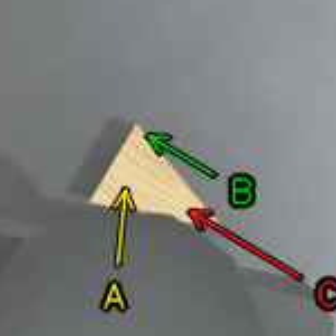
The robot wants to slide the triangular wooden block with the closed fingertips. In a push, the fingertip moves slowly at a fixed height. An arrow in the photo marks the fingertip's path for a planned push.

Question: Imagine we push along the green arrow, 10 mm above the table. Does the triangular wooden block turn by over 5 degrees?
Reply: Yes.
